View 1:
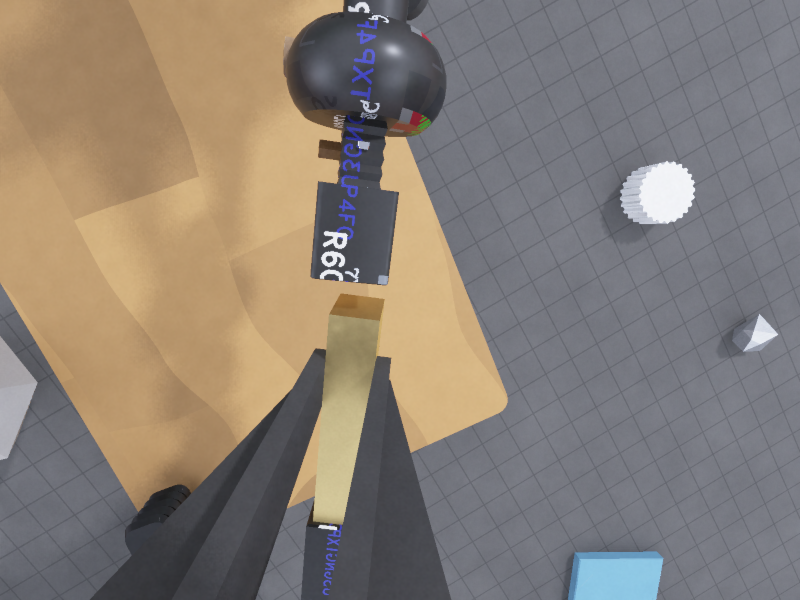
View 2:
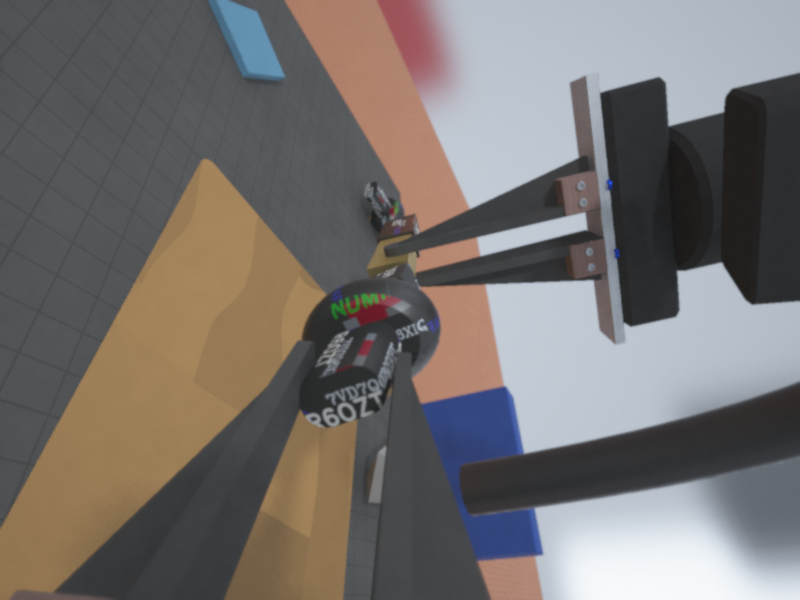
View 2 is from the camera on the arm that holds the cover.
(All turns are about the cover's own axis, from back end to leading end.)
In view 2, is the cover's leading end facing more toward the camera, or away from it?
away
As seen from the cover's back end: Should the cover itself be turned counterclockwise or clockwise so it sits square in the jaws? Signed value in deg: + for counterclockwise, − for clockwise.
-31
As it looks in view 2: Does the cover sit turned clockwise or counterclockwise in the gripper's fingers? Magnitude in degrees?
31 degrees counterclockwise
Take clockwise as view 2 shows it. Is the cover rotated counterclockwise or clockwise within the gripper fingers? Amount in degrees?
31 degrees counterclockwise
